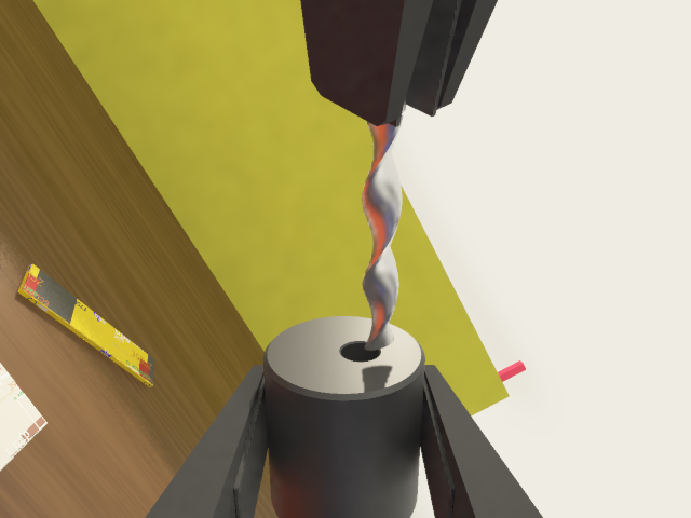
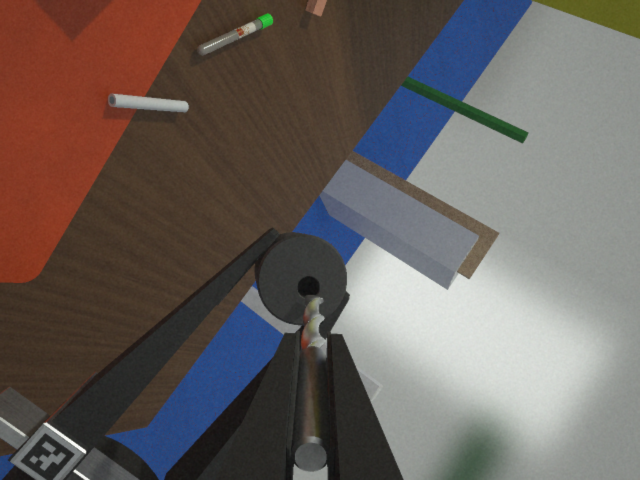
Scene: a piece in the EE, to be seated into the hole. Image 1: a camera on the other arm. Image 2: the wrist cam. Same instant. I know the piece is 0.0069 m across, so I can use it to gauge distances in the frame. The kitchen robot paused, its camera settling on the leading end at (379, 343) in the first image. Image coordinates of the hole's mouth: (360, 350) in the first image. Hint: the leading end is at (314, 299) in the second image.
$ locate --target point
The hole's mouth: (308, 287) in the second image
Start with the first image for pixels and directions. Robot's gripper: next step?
Tilt the piece's back end 13 degrees away from the viewer, pivoting on its leading end. Move the piece 3.9 mm to the left and 1.6 mm away from the viewer. Then guide it straight in.

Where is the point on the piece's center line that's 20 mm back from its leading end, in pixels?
(380, 258)

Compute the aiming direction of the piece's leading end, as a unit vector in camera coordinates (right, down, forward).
[0.02, 0.87, 0.50]

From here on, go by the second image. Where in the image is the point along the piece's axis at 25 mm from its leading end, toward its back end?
(313, 326)

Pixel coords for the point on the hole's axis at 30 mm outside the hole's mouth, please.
(323, 302)

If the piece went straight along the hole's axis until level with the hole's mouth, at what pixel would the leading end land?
(312, 298)

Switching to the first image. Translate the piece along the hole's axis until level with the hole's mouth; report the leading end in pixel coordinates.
(379, 355)

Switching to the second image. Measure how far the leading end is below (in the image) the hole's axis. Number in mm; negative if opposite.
3.9

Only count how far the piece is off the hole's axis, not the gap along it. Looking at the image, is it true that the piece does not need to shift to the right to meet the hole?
Yes

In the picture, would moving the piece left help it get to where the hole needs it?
Yes
